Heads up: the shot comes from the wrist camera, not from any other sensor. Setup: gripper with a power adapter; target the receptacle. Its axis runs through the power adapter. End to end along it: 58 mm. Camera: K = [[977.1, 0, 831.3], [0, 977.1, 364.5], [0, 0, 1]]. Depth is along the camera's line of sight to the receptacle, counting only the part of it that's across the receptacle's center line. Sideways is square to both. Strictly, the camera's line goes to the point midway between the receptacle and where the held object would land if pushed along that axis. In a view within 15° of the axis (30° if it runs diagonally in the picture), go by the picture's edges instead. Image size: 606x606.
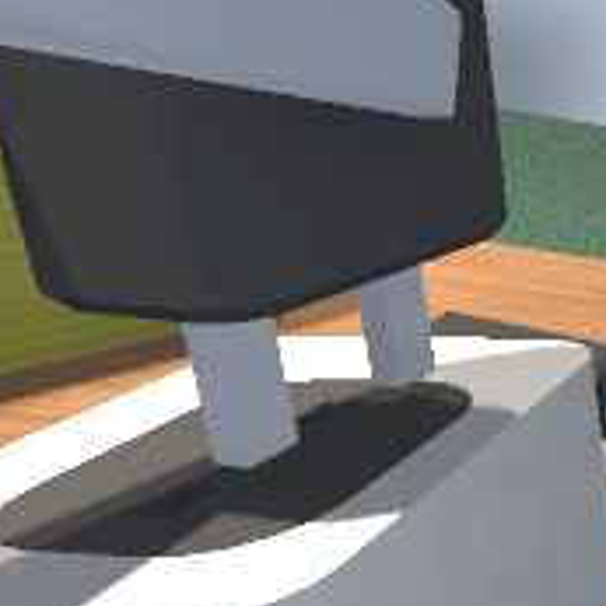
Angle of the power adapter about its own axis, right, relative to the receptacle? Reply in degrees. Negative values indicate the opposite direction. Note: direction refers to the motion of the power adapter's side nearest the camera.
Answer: -5
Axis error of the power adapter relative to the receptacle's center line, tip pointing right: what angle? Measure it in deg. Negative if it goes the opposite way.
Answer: -2
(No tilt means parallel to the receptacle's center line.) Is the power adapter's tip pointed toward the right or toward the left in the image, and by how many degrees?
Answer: Toward the left, 2°
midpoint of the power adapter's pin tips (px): x=338, y=414
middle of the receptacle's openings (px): x=260, y=449
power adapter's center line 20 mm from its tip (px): x=305, y=232
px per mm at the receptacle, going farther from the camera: 3.2
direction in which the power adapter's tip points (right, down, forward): [0.00, 0.94, 0.34]
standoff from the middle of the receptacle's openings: 2.6 mm
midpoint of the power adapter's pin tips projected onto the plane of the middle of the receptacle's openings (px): x=343, y=436
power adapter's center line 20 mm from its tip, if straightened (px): x=298, y=232
